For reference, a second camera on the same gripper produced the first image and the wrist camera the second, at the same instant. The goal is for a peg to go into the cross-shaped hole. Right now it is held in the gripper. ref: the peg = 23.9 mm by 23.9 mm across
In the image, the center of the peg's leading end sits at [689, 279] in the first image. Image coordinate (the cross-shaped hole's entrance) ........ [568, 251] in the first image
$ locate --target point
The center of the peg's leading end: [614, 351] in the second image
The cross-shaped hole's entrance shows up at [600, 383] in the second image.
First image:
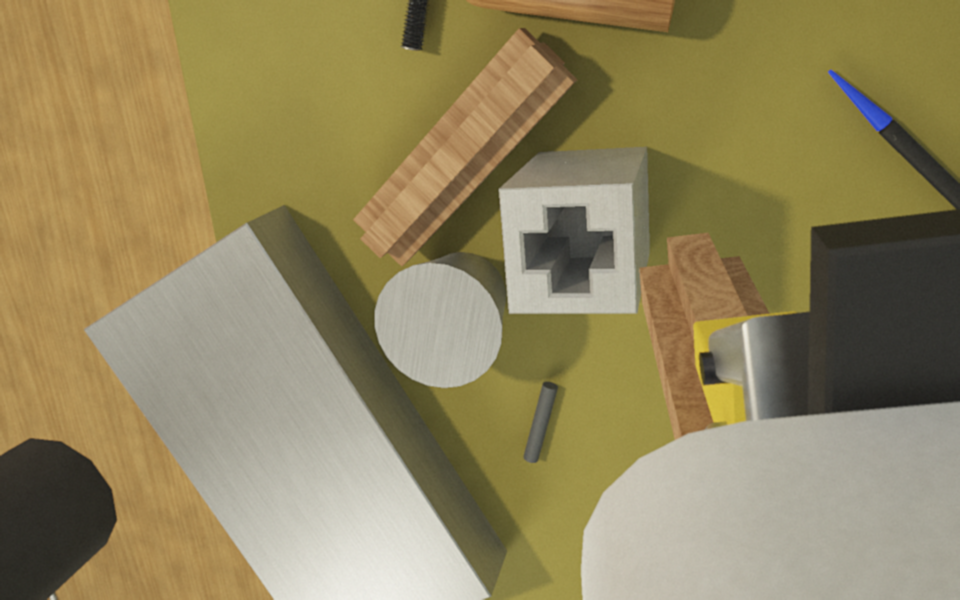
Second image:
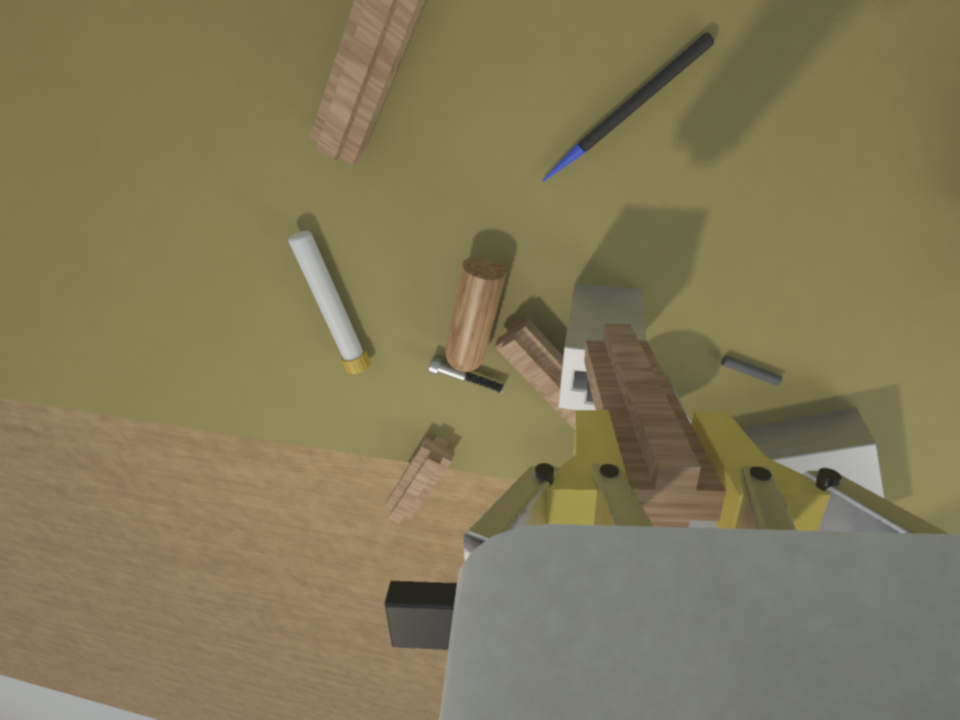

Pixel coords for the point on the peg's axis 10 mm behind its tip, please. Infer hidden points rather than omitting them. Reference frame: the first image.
[696, 298]
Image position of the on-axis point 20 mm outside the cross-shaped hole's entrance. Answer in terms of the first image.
[556, 272]
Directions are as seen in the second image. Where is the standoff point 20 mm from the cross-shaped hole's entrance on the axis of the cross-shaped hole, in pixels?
[598, 411]
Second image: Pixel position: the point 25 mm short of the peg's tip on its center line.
[626, 381]
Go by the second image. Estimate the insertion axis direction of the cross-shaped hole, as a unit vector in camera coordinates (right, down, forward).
[0.22, -0.58, 0.79]
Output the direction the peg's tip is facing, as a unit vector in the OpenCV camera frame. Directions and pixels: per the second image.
[0.07, -0.45, 0.89]
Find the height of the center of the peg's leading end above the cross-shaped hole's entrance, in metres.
0.0200
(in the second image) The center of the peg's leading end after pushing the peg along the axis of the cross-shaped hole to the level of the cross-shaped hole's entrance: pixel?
[615, 325]
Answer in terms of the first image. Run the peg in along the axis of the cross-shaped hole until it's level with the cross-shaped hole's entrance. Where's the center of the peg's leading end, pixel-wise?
[690, 257]
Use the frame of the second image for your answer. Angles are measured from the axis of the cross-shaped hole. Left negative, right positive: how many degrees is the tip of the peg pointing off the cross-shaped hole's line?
-9°
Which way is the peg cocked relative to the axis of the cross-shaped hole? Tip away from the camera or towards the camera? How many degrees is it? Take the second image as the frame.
9 degrees away
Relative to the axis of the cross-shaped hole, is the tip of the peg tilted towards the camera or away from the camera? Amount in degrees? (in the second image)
9 degrees away
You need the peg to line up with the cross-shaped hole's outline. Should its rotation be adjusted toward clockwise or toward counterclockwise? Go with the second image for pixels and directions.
It should be adjusted toward clockwise.
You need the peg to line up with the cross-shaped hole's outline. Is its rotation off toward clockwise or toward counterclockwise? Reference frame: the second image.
It's off toward counterclockwise.
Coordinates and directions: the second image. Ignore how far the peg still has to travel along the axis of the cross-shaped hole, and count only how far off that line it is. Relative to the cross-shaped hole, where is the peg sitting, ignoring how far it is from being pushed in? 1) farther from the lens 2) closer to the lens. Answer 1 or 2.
2
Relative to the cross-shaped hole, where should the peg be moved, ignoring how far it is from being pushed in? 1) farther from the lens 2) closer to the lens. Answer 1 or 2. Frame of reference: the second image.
1
